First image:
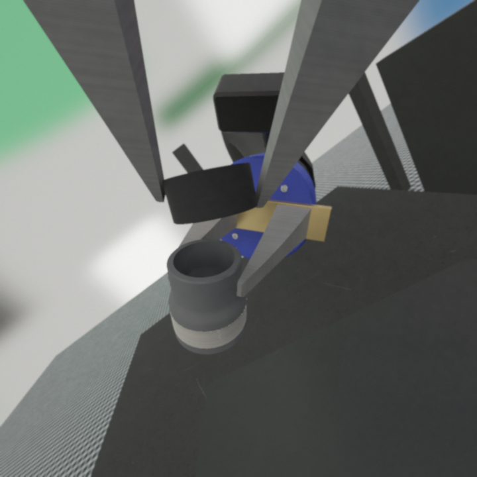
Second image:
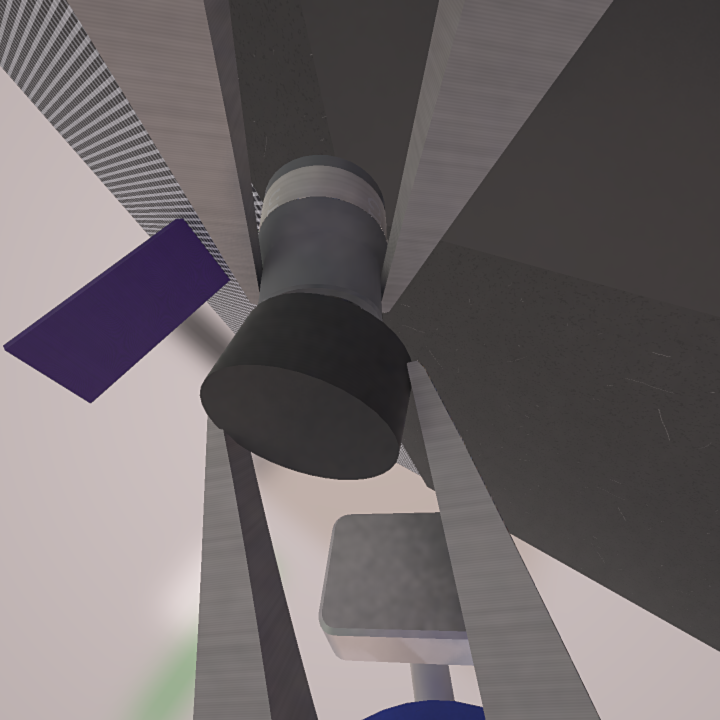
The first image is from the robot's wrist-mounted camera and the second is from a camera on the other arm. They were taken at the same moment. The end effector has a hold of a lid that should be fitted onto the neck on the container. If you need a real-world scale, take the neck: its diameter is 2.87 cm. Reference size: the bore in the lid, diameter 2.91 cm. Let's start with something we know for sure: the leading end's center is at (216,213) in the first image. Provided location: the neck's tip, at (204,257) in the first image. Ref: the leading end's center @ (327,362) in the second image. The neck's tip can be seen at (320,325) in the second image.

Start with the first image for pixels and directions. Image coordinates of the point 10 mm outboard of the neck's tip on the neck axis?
(202,235)
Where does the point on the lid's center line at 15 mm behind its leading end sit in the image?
(207,173)
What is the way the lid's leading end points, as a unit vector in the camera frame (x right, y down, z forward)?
[0.20, 0.95, 0.25]
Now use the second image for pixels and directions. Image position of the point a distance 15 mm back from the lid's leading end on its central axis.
(299,430)
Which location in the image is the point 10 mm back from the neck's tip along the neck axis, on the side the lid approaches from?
(318,364)
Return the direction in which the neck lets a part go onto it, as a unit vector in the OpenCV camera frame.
[-0.02, -0.90, 0.44]
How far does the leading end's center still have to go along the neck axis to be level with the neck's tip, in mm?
14.3 mm
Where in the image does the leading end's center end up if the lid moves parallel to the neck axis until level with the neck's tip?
(329,300)
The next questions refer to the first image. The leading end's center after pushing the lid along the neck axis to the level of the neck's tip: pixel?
(218,244)
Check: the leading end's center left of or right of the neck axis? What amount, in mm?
right, 5.8 mm
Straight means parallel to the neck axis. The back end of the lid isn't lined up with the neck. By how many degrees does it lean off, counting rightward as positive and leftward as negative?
-8.8°
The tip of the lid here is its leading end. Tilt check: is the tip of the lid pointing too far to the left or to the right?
right
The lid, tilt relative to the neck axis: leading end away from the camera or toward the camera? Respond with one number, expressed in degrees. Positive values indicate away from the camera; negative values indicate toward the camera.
-18.8
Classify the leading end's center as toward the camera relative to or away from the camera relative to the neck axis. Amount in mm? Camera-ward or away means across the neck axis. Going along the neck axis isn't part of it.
away, 8.2 mm
